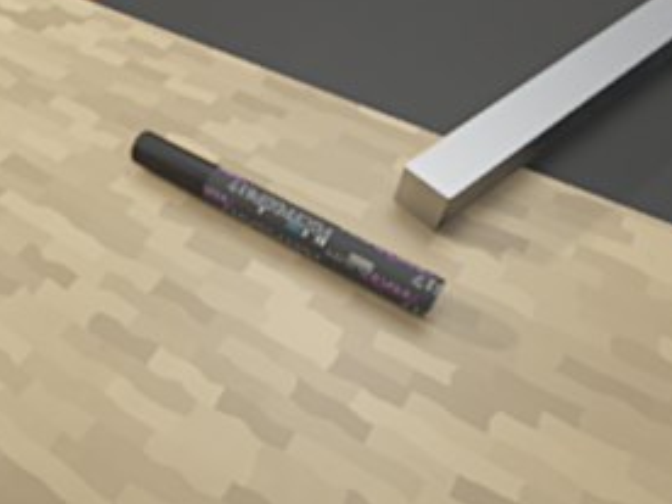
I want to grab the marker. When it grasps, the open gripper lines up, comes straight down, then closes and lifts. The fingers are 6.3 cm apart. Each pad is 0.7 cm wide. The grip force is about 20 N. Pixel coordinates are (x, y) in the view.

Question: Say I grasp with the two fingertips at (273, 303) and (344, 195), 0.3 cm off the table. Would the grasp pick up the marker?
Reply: Yes.
